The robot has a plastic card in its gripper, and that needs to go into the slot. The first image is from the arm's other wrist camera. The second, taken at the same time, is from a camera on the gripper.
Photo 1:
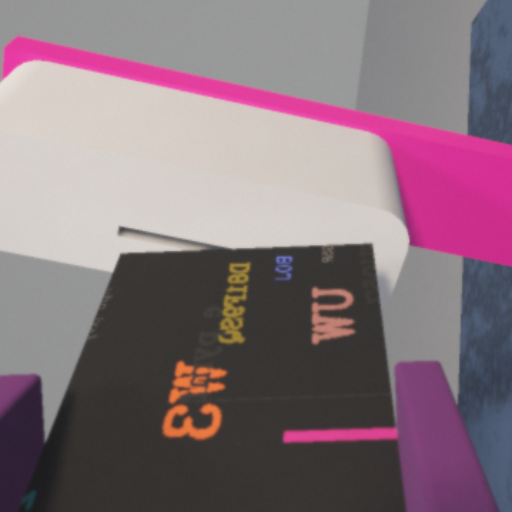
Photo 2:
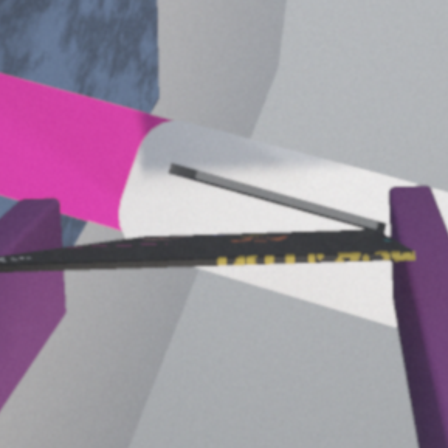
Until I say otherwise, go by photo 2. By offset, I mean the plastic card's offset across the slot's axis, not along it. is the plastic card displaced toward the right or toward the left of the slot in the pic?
toward the left
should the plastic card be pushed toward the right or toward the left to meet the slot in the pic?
toward the right
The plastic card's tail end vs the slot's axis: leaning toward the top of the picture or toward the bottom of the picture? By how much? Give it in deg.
1° up
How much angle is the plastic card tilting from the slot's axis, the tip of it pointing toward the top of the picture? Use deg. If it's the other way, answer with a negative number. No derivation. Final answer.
-1
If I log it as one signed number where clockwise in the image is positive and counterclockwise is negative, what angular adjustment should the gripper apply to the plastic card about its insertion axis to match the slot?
16°
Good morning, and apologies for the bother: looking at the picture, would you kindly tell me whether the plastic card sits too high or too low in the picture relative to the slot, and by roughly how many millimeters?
Too low, by 8.0 mm
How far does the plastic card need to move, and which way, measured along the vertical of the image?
8.0 mm toward the top
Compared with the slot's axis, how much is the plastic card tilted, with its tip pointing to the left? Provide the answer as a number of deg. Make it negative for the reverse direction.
0
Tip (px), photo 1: (246, 249)
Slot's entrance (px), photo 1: (239, 254)
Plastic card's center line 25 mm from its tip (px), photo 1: (234, 334)
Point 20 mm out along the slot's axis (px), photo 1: (229, 315)
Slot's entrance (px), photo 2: (275, 197)
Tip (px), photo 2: (258, 234)
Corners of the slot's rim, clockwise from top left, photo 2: (171, 162), (387, 223), (384, 234), (167, 173)
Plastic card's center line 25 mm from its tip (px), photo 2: (244, 239)
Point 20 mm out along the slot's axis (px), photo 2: (267, 197)
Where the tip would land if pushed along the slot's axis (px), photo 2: (262, 232)
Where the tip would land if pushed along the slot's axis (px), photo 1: (249, 225)
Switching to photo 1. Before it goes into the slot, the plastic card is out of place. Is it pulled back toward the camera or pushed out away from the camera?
Pulled back
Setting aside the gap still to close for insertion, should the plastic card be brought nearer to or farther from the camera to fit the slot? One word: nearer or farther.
farther
